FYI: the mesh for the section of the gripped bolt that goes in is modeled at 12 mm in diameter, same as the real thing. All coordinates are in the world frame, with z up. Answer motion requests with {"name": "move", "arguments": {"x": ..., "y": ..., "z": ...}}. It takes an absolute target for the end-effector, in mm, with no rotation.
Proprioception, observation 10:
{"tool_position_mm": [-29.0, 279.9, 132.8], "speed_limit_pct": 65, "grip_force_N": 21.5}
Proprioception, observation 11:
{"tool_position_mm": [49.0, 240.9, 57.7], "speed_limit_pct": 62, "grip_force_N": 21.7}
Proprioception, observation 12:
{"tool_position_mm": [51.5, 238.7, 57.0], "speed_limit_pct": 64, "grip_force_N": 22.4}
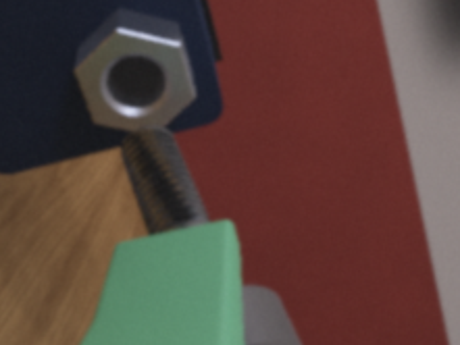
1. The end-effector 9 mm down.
{"name": "move", "arguments": {"x": 51.5, "y": 238.7, "z": 48.0}}

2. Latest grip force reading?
22.4 N
